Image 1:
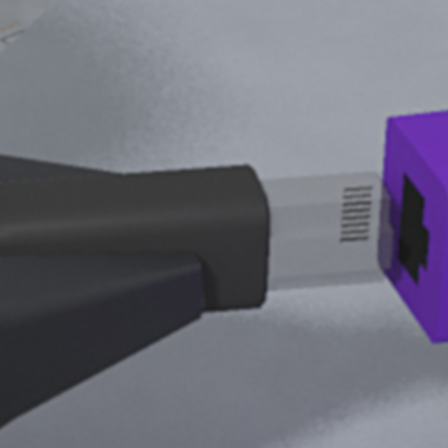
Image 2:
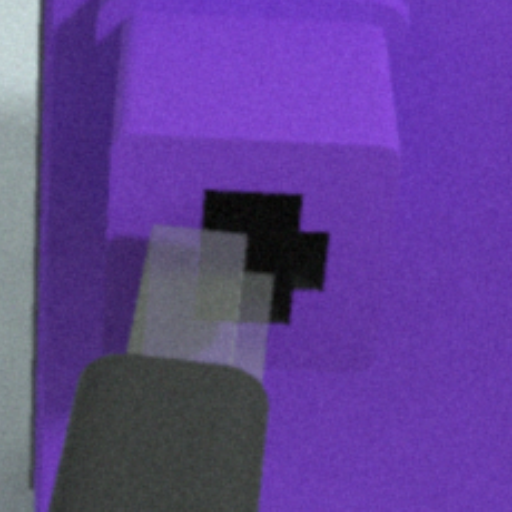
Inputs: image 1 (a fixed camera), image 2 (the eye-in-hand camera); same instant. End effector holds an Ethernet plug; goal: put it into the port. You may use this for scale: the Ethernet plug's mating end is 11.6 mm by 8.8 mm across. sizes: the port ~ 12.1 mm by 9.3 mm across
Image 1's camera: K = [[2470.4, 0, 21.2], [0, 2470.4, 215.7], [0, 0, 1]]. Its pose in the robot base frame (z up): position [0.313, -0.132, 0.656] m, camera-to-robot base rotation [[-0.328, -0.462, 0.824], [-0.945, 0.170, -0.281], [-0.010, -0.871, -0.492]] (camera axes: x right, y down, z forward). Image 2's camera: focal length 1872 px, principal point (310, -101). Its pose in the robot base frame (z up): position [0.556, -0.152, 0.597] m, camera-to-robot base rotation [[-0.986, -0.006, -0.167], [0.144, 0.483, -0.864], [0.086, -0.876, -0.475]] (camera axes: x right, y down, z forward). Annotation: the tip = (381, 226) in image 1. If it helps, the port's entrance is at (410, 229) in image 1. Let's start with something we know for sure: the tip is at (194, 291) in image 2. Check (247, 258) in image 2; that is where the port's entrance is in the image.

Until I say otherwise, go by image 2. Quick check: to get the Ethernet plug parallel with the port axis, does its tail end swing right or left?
Right
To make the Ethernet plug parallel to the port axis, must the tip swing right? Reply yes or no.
No
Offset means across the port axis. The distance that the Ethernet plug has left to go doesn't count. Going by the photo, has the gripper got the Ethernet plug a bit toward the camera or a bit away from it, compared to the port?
A bit away from the camera, 1.2 mm.
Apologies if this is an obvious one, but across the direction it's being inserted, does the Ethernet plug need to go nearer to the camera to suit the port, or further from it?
nearer
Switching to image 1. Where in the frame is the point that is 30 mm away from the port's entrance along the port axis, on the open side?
(166, 259)
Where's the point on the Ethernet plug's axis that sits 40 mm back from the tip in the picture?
(50, 251)
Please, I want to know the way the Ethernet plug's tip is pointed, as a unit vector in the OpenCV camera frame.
[0.99, -0.07, 0.11]
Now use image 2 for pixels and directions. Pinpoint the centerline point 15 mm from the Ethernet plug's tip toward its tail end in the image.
(169, 444)
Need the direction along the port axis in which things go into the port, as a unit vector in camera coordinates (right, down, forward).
[-0.03, -0.48, 0.88]
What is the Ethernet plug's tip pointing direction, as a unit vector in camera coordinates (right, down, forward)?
[0.05, -0.47, 0.88]
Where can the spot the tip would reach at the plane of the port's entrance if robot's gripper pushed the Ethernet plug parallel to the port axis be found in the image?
(194, 271)
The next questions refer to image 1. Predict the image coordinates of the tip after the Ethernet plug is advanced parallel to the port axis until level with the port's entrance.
(399, 224)
